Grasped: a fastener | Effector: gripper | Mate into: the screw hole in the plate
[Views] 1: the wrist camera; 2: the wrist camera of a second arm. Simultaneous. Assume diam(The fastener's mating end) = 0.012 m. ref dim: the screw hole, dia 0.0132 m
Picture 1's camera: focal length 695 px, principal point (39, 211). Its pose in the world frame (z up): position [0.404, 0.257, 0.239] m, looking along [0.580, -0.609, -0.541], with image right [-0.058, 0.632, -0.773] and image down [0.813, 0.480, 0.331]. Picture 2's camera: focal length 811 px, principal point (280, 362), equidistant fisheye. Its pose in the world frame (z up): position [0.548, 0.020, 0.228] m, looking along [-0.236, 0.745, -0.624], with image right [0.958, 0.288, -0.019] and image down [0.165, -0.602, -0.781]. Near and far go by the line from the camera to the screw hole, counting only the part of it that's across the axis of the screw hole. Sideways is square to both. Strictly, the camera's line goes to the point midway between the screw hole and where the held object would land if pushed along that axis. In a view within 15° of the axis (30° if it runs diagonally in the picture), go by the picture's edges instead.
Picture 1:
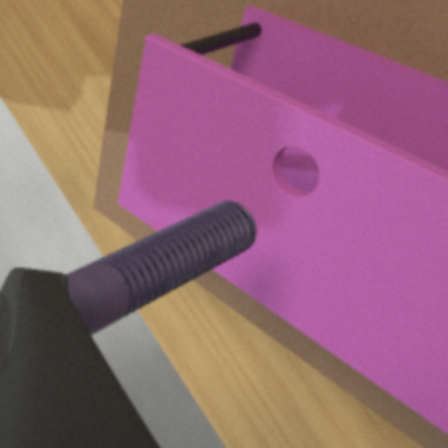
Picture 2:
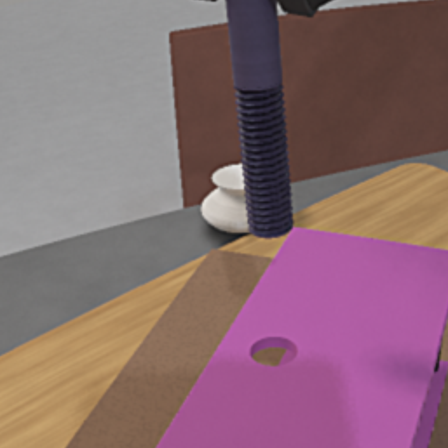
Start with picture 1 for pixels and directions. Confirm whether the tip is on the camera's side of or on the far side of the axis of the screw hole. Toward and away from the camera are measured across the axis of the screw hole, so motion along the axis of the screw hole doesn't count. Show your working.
Picture 1: tip at (234, 225), screw hole at (295, 171)
Picture 2: tip at (271, 228), screw hole at (273, 351)
Let g be the gap along the axis, d the offset away from picture 1's camera, and s the offset downward in picture 1
s ≈ 4.4 mm
In picture 1 it looks 16.3 mm out along the axis: 0.61 g + 0.79 d - 0.02 s = 16.3
In picture 2 it looks 31.7 mm out along the axis: 0.79 g - 0.5 d + 0.35 s = 31.7
Solving: g = 34.5 mm, d = -5.9 mm
=> Camera's side
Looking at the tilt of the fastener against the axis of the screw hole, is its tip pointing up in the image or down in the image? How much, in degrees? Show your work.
Tip at (234, 225)
30 mm back along its center line: (140, 273)
If it were straight, that would be at (137, 278)
The difference has a component of 3.8 px up in the image
At about 5.27 px/mm, that's 3.8 / 5.27 = 0.7 mm
Its rear end leans asin(0.7 / 30) = 1° that way, so its tip points down in the image
=> Down, 1 degree
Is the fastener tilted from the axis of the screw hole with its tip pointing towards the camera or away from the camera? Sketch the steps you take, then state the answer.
Tip at (234, 225)
30 mm back along its center line: (140, 273)
If it were straight, that would be at (137, 278)
The difference has a component of 5.3 px towards the camera
At about 3.21 px/mm, that's 5.3 / 3.21 = 1.7 mm
Its rear end leans asin(1.7 / 30) = 3° that way, so its tip points away from the camera
=> Away
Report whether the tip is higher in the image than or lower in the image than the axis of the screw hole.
Lower
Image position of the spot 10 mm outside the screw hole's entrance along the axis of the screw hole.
(271, 183)
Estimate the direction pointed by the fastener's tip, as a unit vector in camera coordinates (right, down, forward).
[0.76, -0.29, 0.58]
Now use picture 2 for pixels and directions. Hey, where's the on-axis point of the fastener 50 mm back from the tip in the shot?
(254, 40)
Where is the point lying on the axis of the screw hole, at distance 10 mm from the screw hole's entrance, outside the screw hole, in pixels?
(272, 321)
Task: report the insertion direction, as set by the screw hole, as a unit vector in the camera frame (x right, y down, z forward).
[0.02, 0.78, 0.62]
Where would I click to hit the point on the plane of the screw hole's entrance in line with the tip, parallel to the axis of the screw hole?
(274, 335)
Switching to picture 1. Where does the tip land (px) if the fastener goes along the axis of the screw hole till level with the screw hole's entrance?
(322, 177)
